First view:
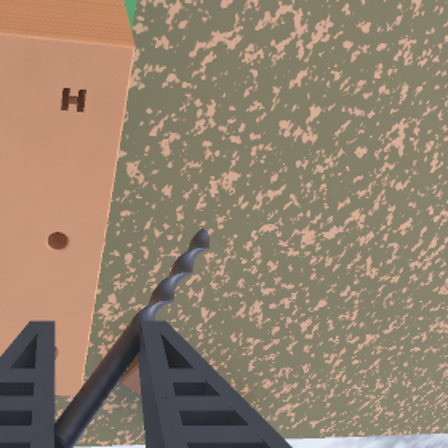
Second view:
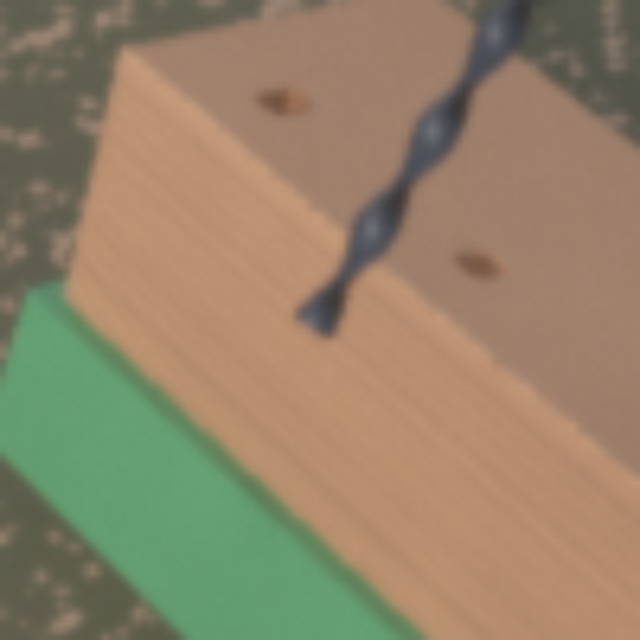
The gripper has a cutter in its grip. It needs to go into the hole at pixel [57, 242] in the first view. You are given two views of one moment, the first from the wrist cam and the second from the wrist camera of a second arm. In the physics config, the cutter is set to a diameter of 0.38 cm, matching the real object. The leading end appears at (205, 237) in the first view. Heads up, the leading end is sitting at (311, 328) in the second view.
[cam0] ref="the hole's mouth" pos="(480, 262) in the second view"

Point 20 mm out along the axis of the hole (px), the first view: (57, 302)
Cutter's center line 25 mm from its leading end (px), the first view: (156, 305)
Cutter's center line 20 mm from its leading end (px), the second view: (441, 124)
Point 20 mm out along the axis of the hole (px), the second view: (535, 76)
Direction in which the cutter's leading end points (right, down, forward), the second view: [-0.54, 0.84, 0.01]
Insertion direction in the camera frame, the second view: [-0.27, 0.88, 0.40]
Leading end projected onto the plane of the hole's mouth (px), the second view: (298, 379)
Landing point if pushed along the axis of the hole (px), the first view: (200, 223)
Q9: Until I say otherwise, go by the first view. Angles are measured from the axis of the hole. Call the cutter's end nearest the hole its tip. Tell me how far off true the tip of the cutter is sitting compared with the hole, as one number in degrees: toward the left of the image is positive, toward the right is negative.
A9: -27°
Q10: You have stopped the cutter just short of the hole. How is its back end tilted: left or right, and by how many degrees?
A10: Left, 27°
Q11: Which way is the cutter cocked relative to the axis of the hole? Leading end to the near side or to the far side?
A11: Far side
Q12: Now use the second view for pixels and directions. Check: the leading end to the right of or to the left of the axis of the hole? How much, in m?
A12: 0.013 m left
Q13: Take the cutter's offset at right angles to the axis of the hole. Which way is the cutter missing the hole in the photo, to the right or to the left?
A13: It's missing it to the left.
